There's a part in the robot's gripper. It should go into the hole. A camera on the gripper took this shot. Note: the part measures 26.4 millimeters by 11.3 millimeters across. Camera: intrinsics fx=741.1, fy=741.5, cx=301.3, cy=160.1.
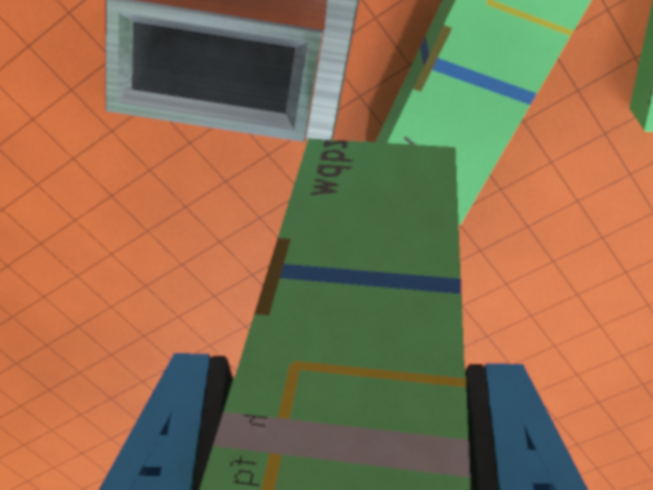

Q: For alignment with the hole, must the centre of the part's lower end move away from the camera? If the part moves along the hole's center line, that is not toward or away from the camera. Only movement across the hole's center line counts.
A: no
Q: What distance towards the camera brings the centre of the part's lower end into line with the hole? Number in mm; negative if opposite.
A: 13
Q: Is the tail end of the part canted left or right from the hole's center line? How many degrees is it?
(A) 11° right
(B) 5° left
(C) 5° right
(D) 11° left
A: B
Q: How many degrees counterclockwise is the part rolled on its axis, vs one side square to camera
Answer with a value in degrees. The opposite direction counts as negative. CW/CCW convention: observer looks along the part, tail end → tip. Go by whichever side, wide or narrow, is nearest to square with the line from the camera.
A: 4
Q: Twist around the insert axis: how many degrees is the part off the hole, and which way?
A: 9°, counterclockwise
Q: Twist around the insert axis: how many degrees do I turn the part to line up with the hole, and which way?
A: 9°, clockwise
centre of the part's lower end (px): x=379, y=168
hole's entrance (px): x=209, y=73
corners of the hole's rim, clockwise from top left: x=130, y=25, x=294, y=51, x=284, y=119, x=128, y=94
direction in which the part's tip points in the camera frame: [0.16, -0.51, 0.85]
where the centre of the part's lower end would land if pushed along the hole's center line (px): x=379, y=164
